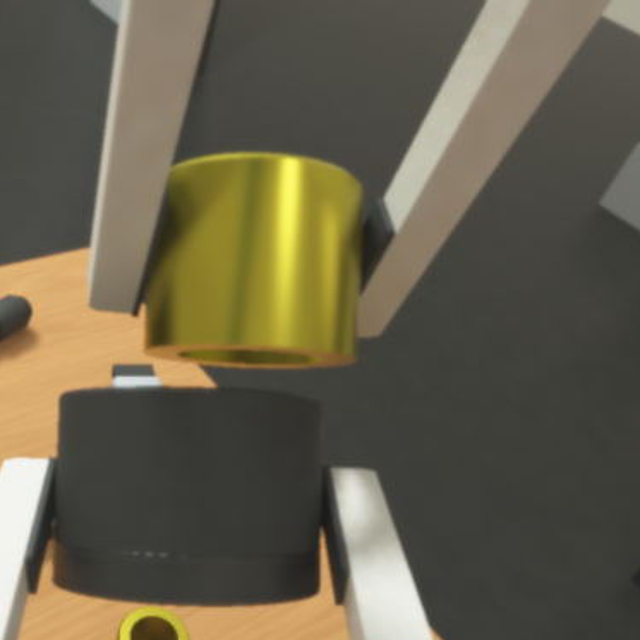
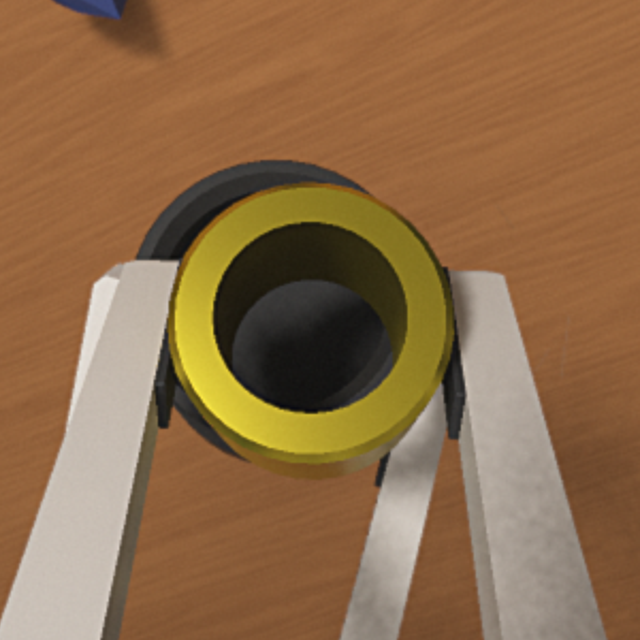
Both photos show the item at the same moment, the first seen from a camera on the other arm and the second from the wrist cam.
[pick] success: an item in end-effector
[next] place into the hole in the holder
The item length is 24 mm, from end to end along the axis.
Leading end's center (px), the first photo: [248, 357]
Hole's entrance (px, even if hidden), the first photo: [190, 398]
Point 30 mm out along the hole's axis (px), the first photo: [195, 206]
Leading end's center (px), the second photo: [311, 357]
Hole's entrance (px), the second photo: [272, 292]
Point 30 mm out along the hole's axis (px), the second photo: [257, 214]
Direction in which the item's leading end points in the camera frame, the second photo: [0.04, 0.32, 0.95]
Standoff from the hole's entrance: 5.4 mm
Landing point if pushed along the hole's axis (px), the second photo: [312, 366]
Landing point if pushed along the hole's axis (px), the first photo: [247, 395]

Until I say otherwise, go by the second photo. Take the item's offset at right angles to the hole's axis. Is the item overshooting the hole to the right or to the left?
right

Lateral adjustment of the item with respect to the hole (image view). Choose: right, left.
Left

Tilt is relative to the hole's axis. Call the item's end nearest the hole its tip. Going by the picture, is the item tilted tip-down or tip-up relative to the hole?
tip-up

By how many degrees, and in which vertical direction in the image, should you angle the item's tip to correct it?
2° down

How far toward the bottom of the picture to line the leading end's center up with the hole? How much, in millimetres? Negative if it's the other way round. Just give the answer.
-10.4

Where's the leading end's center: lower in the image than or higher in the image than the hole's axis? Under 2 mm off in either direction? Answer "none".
Lower

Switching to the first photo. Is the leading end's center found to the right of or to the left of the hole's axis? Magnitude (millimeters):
8.4 mm right
